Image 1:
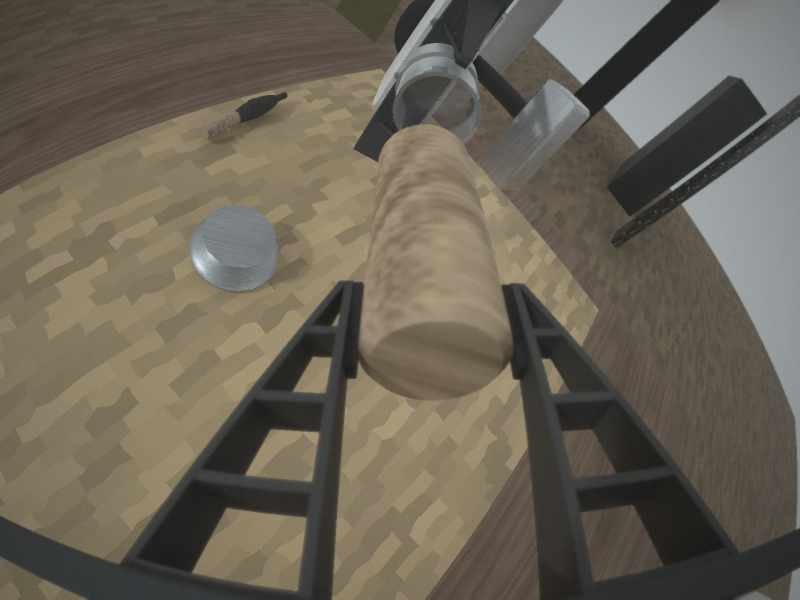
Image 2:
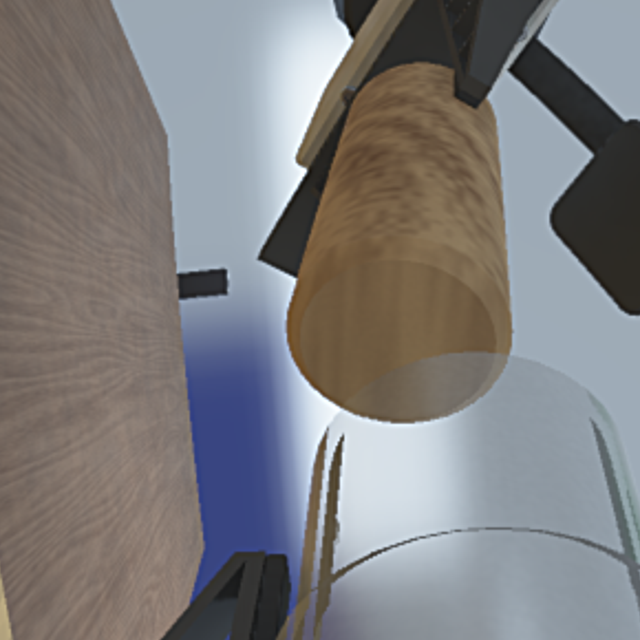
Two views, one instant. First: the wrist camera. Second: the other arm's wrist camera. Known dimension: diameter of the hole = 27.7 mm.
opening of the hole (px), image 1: (436, 113)
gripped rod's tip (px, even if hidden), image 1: (423, 163)
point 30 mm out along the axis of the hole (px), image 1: (435, 149)
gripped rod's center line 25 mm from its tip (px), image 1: (427, 207)
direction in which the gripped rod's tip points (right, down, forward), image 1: [0.02, -0.73, 0.68]
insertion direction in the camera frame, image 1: [0.10, -0.74, 0.67]
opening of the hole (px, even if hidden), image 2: (471, 488)
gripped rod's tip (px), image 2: (397, 345)
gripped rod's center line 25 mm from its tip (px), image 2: (408, 248)
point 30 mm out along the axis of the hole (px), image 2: (458, 334)
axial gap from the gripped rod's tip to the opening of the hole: 26.3 mm
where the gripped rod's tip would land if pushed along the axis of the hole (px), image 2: (394, 482)
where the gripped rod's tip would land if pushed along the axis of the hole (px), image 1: (426, 129)

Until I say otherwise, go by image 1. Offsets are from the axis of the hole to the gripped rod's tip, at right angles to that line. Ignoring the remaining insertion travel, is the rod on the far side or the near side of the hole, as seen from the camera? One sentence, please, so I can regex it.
It is on the far side.

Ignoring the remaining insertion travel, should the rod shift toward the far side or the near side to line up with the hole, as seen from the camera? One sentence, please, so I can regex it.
It should shift toward the near side.

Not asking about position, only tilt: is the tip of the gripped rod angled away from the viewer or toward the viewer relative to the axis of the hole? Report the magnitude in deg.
1° away

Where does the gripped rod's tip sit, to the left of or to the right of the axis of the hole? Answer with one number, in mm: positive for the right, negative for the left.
-3.1

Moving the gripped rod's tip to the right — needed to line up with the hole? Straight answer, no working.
yes
